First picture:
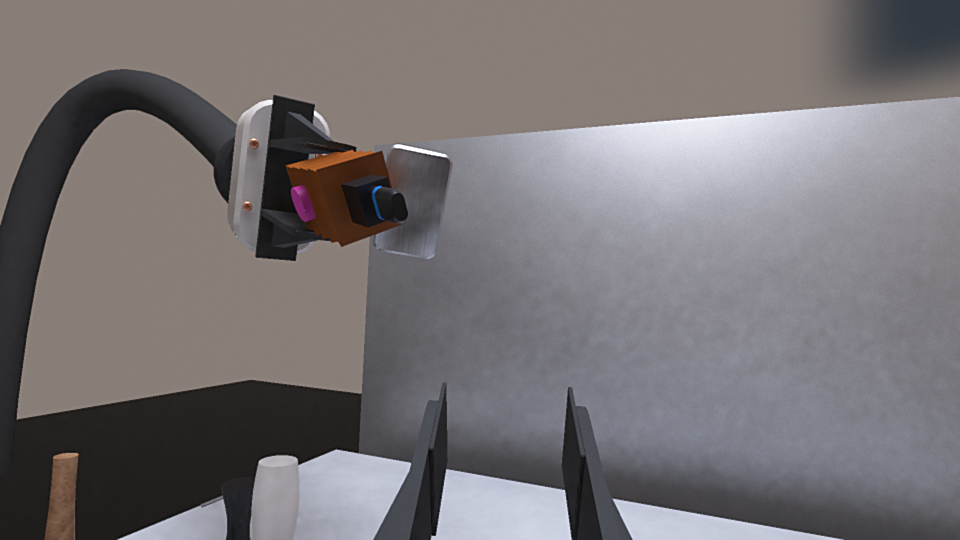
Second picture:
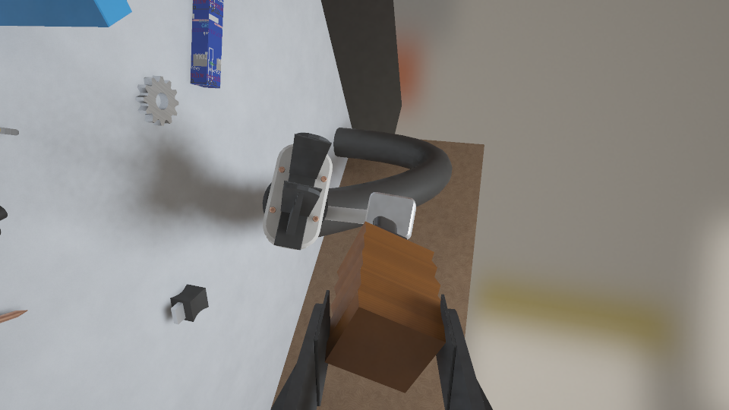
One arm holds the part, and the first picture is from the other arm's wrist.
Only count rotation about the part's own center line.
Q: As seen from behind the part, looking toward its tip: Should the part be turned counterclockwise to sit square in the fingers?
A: yes

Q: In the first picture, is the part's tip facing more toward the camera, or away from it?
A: toward
